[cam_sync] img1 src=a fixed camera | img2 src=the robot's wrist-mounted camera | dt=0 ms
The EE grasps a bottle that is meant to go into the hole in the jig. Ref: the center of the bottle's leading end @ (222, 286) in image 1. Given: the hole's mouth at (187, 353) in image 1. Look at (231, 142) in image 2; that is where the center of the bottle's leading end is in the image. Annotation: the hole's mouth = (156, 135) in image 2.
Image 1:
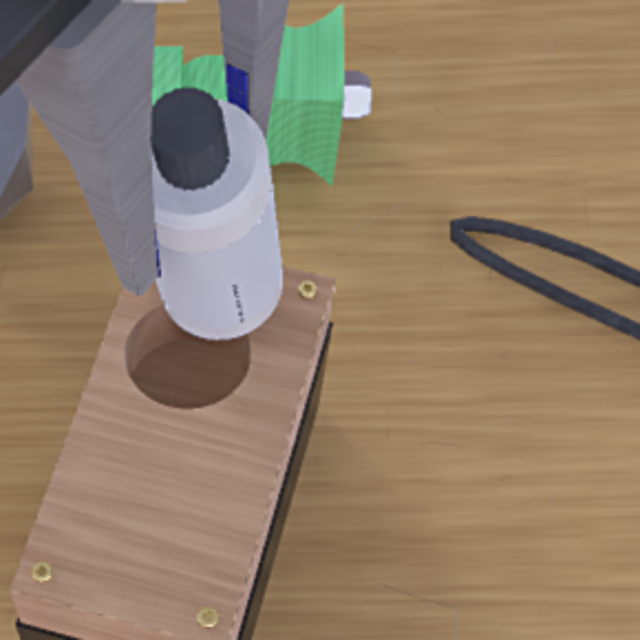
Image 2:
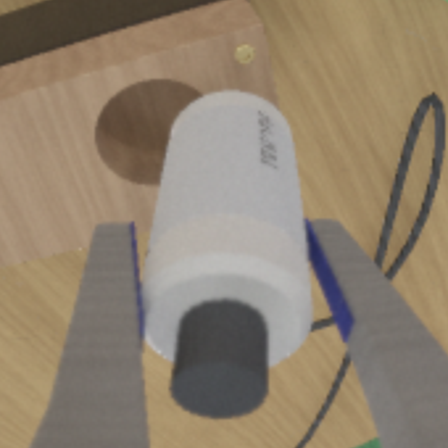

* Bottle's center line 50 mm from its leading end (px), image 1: (196, 172)
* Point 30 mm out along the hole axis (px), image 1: (186, 275)
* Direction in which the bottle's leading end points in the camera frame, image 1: [0.13, 0.25, 0.96]
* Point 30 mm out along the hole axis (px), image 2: (170, 216)
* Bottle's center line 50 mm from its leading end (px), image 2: (224, 304)
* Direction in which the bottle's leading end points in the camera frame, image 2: [0.20, -0.52, 0.83]
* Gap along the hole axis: 6 mm
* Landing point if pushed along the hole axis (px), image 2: (226, 129)
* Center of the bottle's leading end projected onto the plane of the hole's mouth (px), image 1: (221, 300)
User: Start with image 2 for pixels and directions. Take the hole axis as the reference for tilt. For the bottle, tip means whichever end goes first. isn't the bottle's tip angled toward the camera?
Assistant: no
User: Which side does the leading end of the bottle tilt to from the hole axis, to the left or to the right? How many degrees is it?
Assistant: Right, 11 degrees
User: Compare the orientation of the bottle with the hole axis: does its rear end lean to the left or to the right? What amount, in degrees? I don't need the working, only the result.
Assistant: Left, 11 degrees
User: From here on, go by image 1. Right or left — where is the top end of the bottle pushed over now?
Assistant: It is pushed over to the left.
